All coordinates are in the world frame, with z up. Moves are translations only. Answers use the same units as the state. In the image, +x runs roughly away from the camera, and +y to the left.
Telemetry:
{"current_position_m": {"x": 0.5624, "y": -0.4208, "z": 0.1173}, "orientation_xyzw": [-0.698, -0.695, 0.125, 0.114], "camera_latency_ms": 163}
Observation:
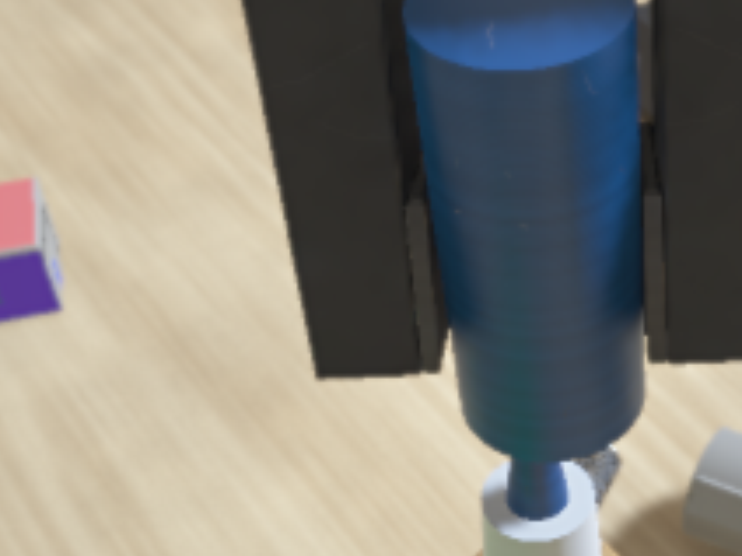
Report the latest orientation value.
[-0.698, -0.695, 0.125, 0.114]

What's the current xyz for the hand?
{"x": 0.5624, "y": -0.4208, "z": 0.1173}

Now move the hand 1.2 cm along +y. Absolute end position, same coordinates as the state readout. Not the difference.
{"x": 0.5624, "y": -0.4088, "z": 0.1173}
